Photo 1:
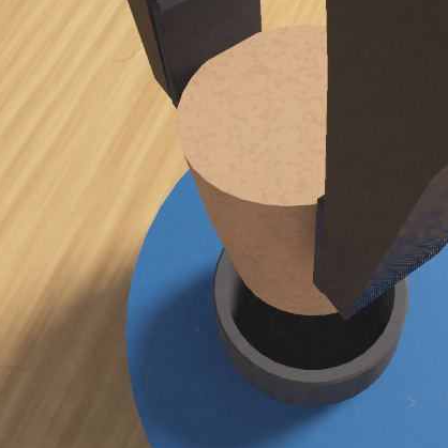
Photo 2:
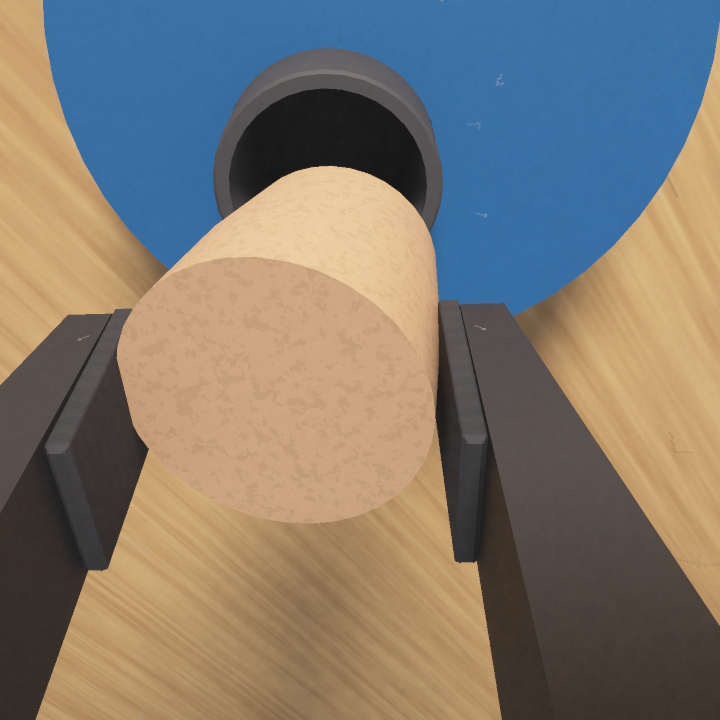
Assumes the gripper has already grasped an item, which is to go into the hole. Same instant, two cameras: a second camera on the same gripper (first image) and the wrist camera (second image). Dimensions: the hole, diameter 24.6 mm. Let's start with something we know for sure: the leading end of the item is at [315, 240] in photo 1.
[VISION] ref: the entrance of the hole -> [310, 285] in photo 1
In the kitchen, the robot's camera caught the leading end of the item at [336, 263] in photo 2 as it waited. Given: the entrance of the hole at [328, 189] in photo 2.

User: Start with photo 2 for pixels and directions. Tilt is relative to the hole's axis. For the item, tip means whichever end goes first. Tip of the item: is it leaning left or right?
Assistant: Right.
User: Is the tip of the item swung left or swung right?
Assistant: It's swung right.
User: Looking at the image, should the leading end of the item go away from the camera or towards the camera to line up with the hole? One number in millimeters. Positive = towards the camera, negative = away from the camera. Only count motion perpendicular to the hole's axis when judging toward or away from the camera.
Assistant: 0.6
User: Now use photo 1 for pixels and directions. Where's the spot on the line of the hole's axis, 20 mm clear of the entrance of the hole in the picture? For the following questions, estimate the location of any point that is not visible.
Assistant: [313, 224]
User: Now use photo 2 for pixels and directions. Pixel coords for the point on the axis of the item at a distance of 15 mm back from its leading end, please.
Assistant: [302, 338]
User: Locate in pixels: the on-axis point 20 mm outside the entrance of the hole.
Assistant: [321, 262]
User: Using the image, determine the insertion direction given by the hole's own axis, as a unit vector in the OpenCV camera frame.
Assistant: [0.00, -0.56, 0.83]
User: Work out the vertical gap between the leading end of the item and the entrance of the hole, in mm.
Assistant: 18.6
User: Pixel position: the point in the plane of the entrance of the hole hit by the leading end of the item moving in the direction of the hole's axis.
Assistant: [339, 195]
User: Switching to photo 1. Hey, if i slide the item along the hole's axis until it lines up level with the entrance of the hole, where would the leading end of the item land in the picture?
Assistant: [312, 295]
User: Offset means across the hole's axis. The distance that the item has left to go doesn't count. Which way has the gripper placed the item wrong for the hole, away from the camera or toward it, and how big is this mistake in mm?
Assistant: Toward the camera, 1.6 mm.
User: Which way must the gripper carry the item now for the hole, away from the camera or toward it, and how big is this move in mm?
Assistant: Away from the camera, 1.6 mm.
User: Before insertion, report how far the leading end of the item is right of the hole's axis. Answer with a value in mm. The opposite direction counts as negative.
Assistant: 0.3
